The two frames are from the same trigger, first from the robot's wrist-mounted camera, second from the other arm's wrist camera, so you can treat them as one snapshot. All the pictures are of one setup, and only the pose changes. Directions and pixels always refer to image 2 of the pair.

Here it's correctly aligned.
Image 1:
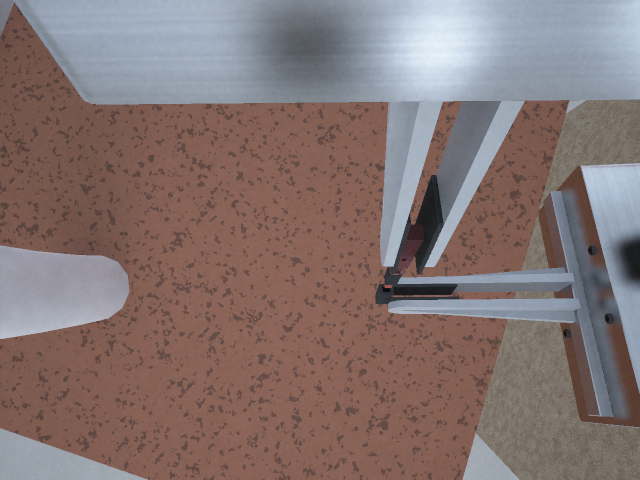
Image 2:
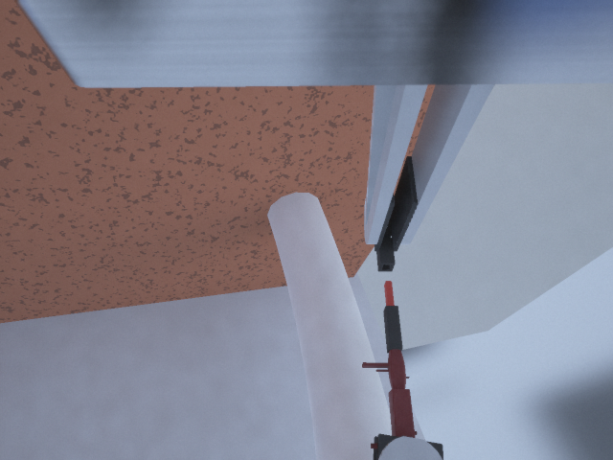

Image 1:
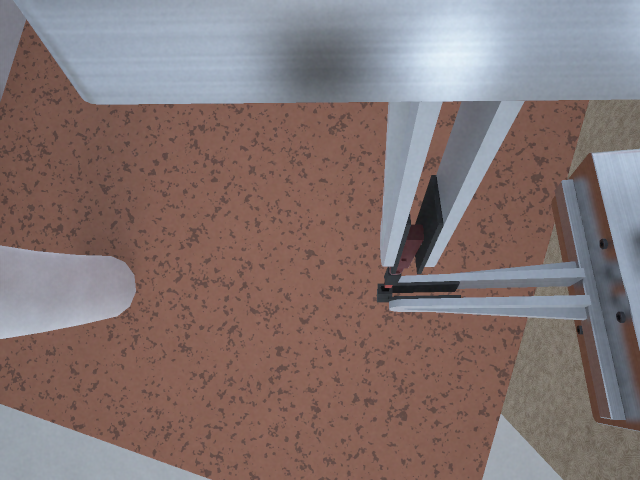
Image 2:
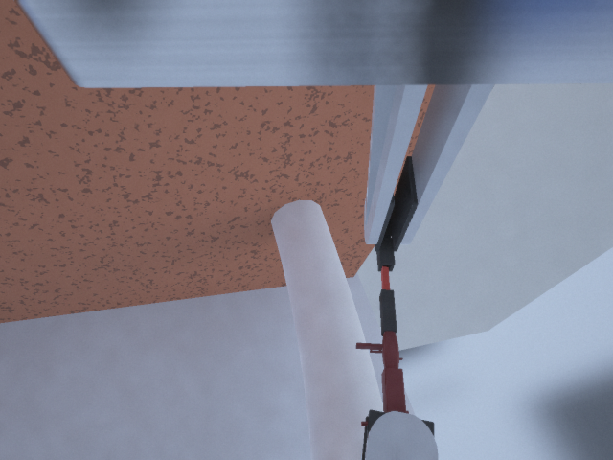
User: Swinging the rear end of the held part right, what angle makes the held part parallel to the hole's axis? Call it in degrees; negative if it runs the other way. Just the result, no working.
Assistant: +1
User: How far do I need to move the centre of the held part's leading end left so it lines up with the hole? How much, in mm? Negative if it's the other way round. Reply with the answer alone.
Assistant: -0.7
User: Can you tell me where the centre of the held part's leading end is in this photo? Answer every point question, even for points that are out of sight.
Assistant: (384, 269)
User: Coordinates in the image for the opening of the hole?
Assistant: (386, 267)
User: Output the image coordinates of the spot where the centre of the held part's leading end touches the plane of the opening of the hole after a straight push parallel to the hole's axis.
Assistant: (384, 265)
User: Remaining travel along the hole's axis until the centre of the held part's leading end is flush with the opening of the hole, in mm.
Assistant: 1.5 mm

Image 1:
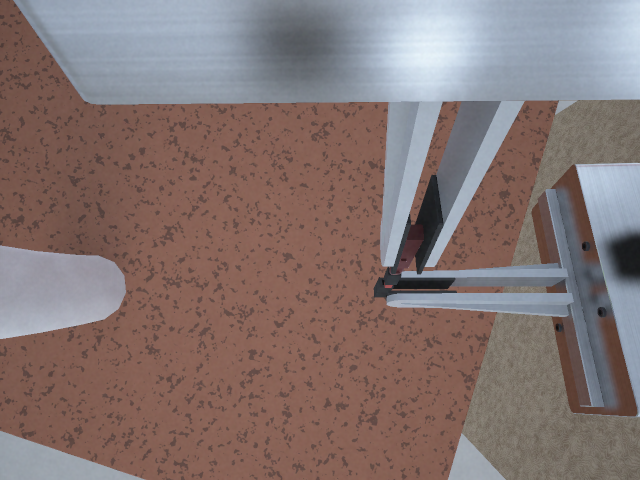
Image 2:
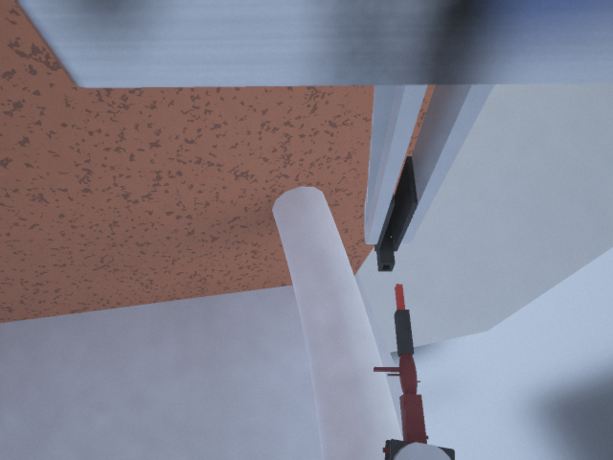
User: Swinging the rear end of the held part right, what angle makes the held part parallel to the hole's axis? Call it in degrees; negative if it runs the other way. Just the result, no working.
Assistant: +1
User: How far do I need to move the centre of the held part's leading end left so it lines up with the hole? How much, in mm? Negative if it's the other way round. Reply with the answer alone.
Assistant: +3.9
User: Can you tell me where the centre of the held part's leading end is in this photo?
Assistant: (398, 285)
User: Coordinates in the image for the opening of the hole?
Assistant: (386, 267)
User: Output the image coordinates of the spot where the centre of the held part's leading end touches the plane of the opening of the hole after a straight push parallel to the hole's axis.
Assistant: (396, 268)
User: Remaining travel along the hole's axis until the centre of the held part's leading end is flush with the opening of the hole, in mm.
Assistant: 7.5 mm

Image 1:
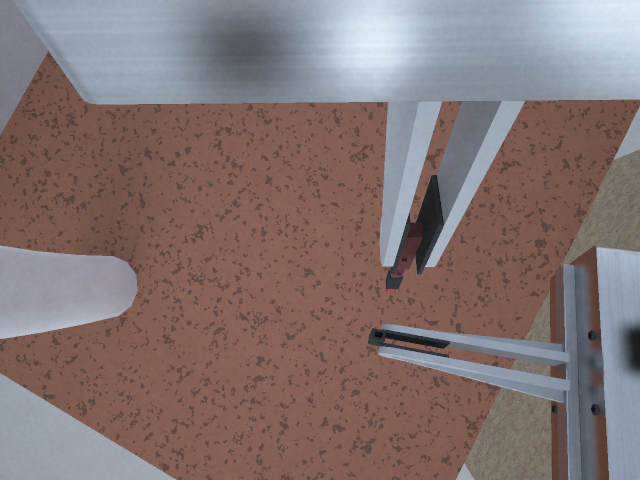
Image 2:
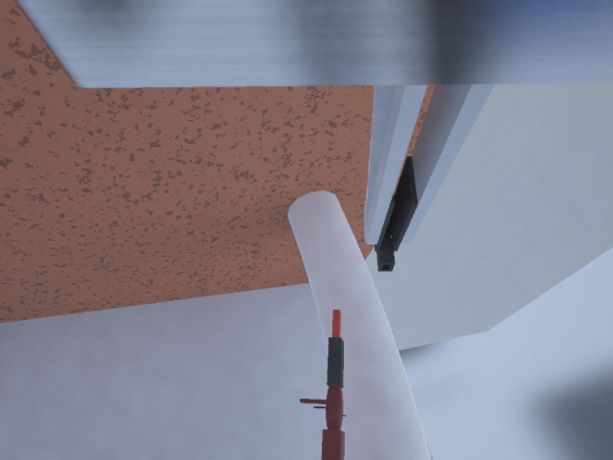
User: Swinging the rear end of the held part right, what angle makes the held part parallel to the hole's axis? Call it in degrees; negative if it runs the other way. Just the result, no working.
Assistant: +3
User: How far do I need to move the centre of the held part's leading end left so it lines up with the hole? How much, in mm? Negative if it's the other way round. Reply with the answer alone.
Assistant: -19.5
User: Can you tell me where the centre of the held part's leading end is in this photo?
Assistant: (337, 311)
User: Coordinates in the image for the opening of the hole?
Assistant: (386, 267)
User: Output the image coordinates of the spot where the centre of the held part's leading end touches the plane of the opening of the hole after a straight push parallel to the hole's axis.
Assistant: (336, 266)
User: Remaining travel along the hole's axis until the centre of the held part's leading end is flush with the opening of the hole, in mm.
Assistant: 18.5 mm

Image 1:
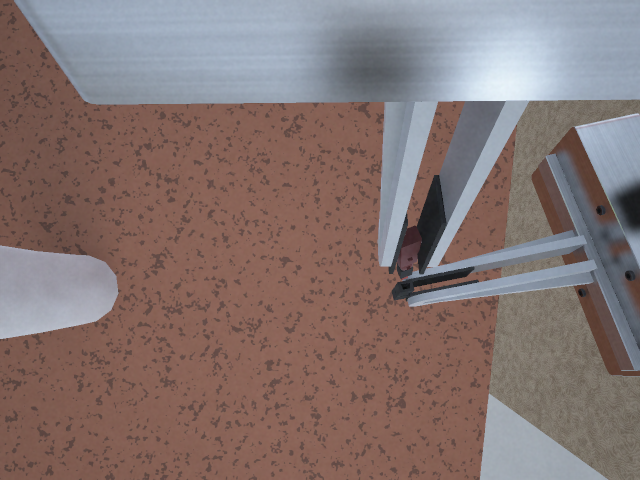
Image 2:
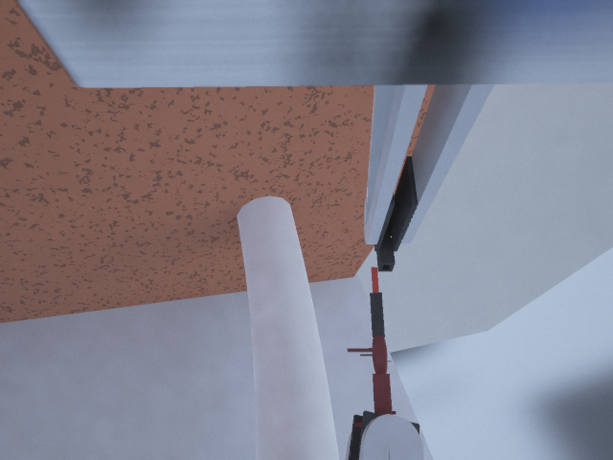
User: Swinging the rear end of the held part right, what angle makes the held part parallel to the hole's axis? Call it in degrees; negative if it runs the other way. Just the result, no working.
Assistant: +1
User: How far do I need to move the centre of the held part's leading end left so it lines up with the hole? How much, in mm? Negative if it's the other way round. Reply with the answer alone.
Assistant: -4.7
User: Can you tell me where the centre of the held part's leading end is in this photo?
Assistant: (374, 268)
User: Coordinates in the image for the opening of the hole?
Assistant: (386, 267)
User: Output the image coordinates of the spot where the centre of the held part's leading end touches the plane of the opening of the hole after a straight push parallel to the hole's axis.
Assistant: (374, 267)
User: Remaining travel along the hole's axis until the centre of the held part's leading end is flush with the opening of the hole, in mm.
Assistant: 0.5 mm

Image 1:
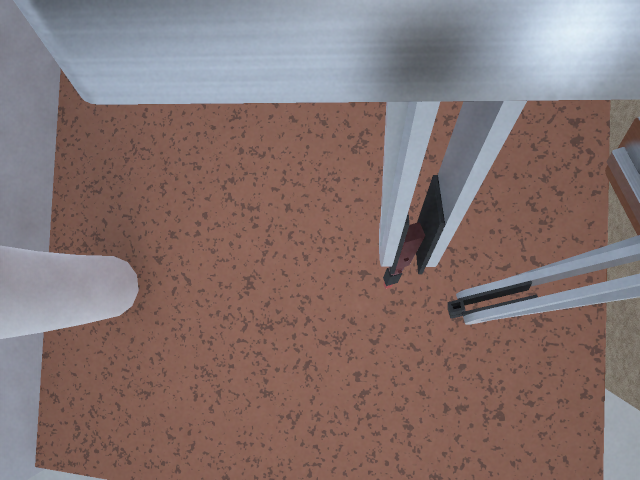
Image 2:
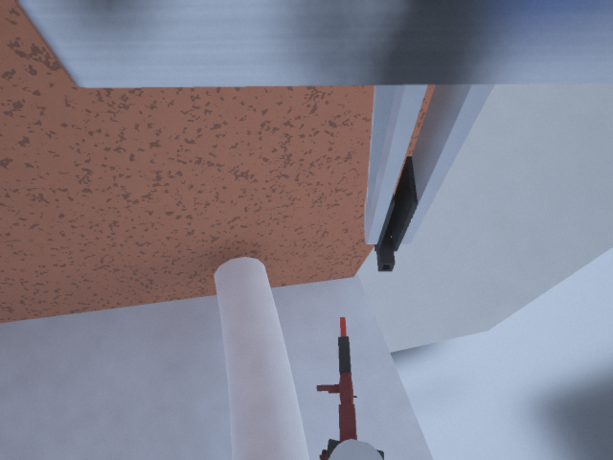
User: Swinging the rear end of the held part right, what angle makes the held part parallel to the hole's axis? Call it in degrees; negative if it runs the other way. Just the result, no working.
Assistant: -2
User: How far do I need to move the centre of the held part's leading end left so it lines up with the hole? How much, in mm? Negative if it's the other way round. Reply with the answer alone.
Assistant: -19.3
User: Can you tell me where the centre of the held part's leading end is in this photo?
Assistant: (342, 319)
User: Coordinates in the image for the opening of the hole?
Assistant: (386, 267)
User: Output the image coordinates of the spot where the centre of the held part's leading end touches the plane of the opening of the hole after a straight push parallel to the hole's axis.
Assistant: (342, 296)
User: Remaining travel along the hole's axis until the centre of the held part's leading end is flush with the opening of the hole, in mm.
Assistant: 10.8 mm
